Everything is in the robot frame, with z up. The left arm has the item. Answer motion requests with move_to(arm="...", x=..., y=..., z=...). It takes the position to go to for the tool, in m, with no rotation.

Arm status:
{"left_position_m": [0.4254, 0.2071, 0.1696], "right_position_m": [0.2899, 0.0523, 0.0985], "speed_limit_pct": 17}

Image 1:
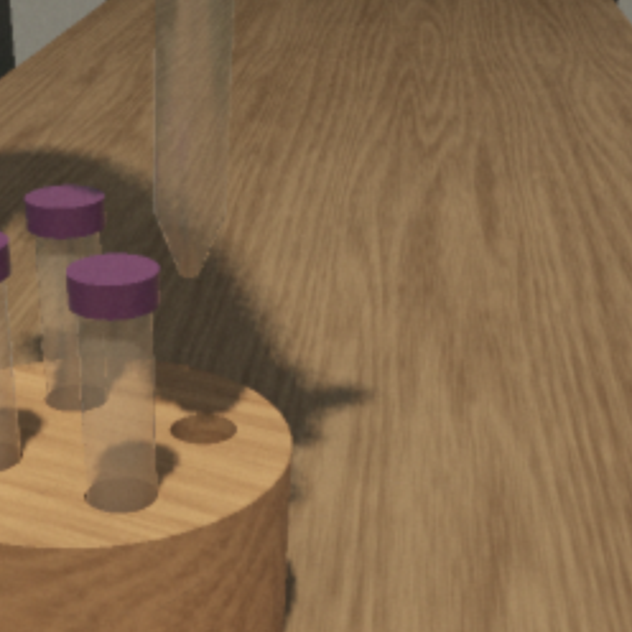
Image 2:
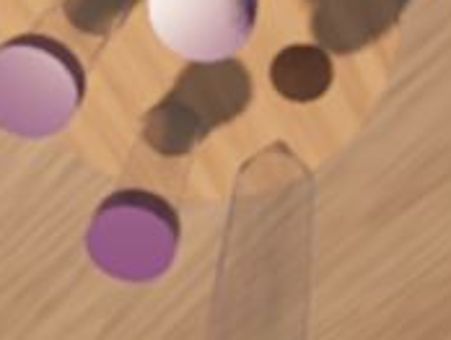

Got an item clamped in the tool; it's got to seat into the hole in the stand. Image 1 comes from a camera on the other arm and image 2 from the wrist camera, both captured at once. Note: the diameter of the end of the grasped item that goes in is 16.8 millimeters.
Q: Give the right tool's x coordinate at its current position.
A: 0.2899
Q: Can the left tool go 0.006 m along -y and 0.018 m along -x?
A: move_to(arm="left", x=0.4074, y=0.2011, z=0.1696)
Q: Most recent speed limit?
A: 17%
